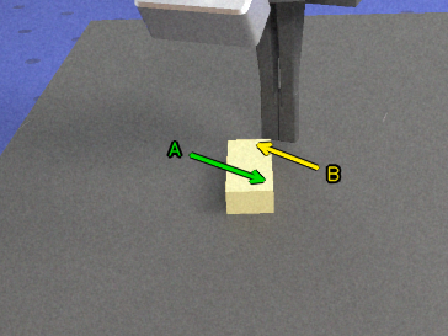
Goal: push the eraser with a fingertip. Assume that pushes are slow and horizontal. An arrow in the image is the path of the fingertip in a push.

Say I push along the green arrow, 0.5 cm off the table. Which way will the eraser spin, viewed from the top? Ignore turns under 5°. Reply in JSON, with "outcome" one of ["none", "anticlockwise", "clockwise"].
{"outcome": "clockwise"}
